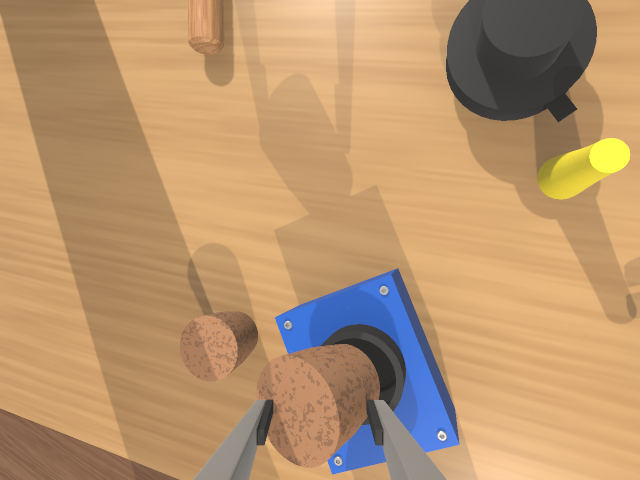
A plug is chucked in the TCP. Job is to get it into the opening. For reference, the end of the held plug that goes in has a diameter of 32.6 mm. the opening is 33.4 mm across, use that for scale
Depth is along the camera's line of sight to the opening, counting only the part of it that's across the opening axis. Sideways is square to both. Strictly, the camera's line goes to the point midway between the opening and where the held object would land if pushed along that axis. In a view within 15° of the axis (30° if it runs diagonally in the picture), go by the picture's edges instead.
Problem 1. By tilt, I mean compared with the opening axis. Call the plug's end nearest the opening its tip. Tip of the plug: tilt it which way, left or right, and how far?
17° to the left

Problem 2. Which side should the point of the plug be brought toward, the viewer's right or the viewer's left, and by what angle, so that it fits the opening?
The viewer's left, 17°

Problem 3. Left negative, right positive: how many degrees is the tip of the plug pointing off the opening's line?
17°

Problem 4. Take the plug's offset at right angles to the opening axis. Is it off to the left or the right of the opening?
left

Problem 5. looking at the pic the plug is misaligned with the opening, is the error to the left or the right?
to the left

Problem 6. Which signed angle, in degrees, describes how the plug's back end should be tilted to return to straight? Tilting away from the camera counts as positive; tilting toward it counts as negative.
-11°

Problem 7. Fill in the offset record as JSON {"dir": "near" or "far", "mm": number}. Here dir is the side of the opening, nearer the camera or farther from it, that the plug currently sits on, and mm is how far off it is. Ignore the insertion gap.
{"dir": "near", "mm": 4.0}

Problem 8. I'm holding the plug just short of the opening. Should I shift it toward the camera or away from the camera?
I should shift it away from the camera.
